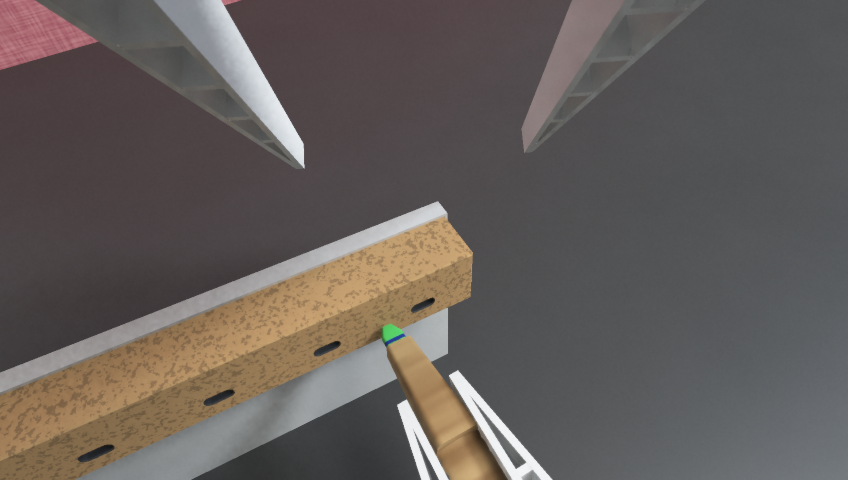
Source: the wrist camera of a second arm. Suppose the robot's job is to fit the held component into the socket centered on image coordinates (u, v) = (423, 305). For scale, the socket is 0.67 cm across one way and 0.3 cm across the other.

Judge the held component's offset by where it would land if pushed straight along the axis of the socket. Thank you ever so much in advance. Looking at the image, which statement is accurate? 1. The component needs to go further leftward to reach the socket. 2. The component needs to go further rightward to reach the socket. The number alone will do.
2

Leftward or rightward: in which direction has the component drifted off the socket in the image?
Leftward

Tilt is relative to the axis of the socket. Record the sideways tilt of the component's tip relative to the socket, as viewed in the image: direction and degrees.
Left, 2°

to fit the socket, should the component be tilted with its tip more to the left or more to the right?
right

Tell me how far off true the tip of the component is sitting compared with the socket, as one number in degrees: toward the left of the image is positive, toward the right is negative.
2°

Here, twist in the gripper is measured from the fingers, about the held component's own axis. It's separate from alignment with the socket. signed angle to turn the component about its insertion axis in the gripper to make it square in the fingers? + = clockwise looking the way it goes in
-10°
